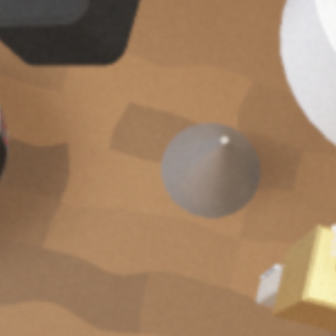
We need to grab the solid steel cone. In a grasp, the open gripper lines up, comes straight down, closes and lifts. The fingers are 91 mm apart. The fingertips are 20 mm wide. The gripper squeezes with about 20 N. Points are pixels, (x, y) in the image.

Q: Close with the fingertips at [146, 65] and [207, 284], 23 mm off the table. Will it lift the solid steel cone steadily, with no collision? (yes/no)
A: no
